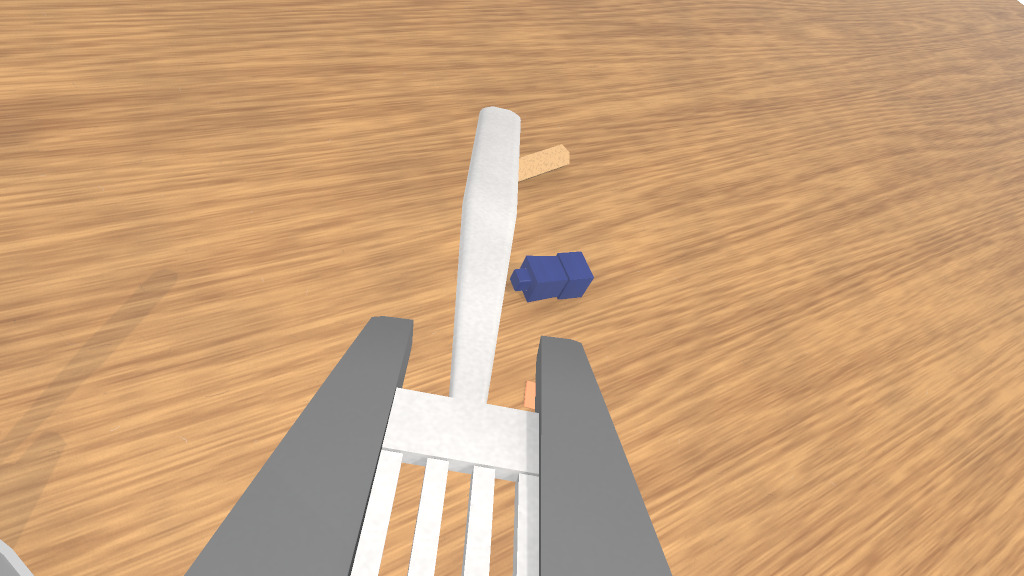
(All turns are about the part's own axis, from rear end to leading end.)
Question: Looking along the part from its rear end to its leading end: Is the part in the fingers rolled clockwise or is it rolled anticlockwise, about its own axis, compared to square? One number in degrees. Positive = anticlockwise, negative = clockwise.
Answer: -5.2
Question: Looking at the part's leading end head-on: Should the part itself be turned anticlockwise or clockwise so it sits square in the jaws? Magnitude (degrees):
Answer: Clockwise, 5.2°
